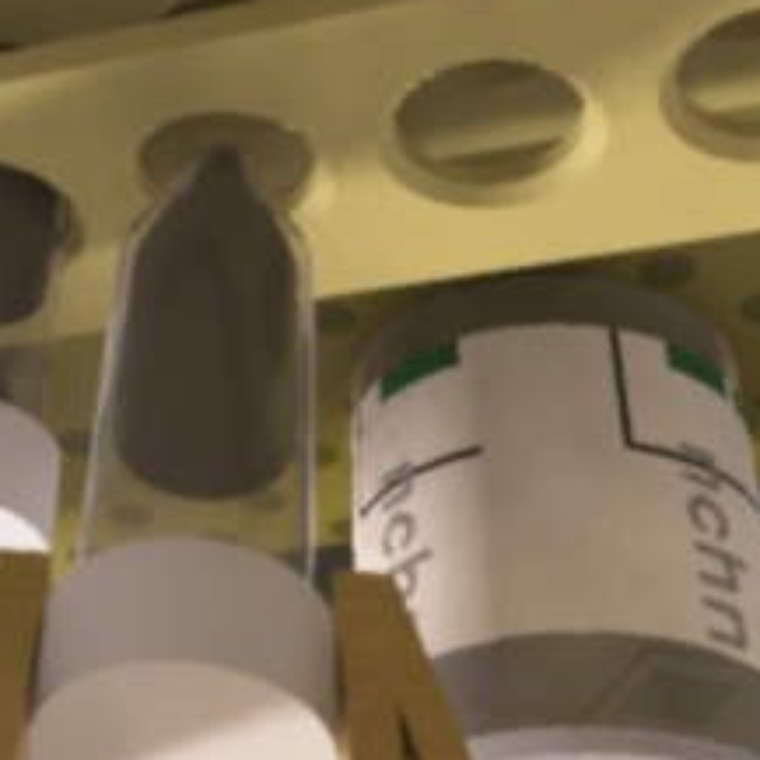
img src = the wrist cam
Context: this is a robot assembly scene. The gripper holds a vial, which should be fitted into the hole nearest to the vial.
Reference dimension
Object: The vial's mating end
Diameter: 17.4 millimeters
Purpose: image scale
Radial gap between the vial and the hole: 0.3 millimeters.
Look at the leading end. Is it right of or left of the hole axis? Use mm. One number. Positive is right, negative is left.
-0.3
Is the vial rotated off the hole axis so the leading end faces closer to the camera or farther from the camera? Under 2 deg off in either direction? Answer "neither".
farther
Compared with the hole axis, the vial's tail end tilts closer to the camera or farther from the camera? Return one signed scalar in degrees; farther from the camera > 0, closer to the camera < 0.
-12
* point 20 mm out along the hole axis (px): (218, 356)
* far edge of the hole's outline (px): (222, 240)
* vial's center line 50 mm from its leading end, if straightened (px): (202, 656)
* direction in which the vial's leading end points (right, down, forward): [0.10, -0.58, 0.81]
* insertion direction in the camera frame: [0.08, -0.73, 0.68]
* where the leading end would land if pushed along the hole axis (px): (222, 153)
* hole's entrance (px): (225, 184)
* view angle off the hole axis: 51 deg
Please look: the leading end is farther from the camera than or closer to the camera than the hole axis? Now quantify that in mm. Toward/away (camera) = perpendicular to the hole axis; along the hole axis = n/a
closer, 4.6 mm
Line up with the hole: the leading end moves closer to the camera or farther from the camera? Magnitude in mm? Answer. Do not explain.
farther, 4.6 mm
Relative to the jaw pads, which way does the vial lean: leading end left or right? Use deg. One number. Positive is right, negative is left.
1
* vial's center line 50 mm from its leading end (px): (193, 580)
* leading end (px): (222, 158)
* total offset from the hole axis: 4.6 mm
